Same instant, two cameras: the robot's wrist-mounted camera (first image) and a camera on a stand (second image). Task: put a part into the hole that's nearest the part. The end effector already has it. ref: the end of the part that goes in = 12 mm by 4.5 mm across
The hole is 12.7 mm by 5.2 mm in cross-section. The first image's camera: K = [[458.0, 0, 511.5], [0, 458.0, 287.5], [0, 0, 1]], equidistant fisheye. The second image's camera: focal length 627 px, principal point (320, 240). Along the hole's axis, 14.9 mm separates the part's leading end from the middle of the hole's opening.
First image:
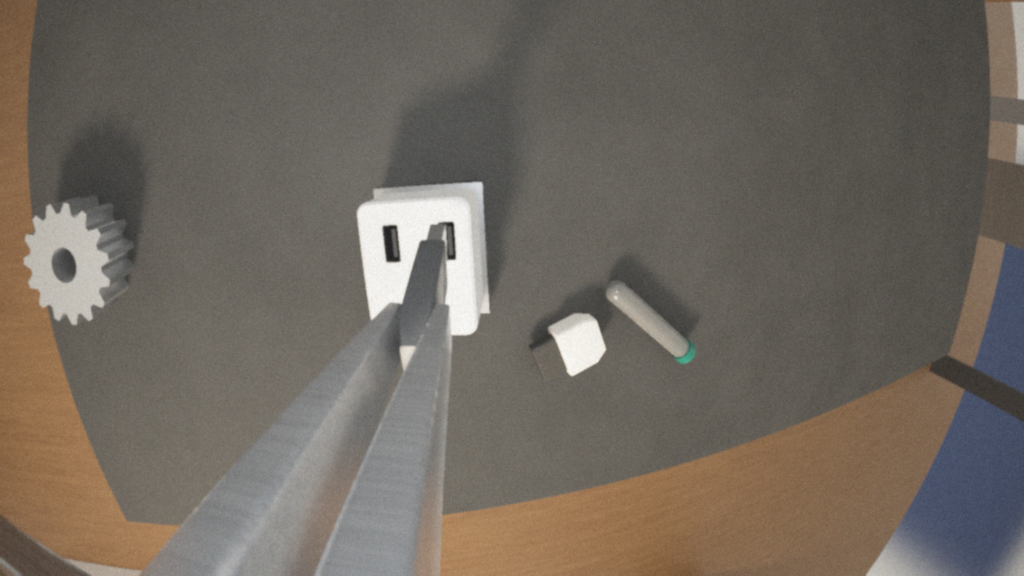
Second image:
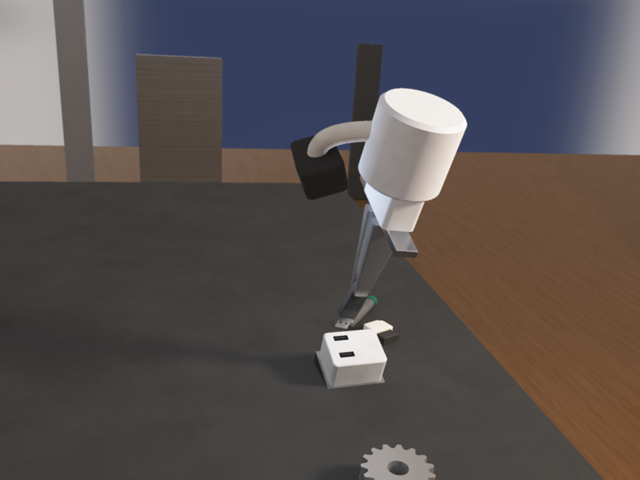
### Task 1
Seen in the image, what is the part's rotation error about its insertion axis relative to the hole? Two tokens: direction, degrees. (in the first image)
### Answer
clockwise 4
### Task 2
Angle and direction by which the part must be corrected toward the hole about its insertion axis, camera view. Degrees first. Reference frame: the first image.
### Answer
4° counterclockwise
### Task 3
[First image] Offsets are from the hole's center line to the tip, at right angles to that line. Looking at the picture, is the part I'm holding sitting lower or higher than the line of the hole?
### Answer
higher
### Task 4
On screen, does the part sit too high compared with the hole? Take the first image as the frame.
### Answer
Yes
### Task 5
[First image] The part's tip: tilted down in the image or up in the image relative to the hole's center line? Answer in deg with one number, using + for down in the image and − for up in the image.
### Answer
-16
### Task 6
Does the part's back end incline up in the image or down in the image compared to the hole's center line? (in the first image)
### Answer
down
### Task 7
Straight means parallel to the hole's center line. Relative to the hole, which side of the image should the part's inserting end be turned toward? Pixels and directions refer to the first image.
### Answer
Right
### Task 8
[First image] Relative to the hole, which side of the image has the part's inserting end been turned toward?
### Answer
Left
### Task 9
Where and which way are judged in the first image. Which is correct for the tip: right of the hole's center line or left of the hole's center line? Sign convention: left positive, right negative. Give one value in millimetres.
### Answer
0
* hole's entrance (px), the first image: (447, 241)
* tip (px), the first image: (438, 241)
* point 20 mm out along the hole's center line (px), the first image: (435, 257)
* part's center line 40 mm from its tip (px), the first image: (420, 330)
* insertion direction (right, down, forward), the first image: [0.03, -0.32, 0.95]
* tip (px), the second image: (340, 326)
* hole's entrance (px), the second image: (340, 338)
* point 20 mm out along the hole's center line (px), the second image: (344, 321)
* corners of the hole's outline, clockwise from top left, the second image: (333, 336), (347, 335), (348, 339), (334, 340)
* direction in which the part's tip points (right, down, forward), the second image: [-0.40, 0.79, 0.46]
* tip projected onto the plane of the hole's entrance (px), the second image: (337, 338)
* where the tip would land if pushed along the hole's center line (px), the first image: (447, 231)
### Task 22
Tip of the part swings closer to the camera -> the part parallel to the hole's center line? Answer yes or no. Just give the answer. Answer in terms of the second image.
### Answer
no
